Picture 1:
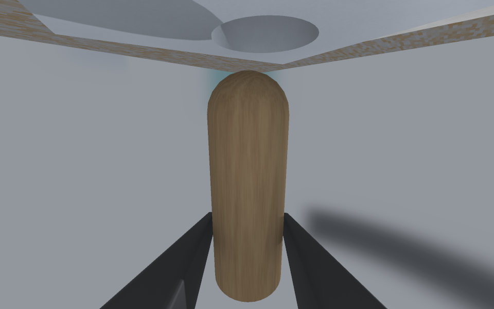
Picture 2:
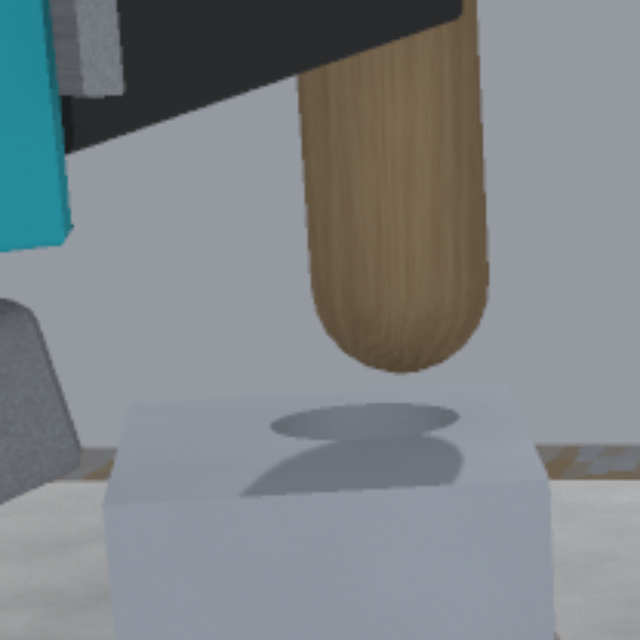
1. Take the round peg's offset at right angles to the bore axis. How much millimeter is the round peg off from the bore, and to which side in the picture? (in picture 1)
5 mm to the left
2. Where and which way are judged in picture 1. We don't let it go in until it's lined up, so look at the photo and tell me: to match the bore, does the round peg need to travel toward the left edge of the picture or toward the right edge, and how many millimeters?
Toward the right edge, 5 mm
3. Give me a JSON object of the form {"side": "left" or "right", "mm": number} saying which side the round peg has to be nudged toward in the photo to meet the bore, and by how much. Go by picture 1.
{"side": "right", "mm": 5}
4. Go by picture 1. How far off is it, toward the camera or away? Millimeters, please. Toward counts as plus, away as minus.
-5 mm
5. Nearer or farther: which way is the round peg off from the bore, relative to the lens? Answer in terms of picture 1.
Farther
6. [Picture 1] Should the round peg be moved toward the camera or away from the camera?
toward the camera
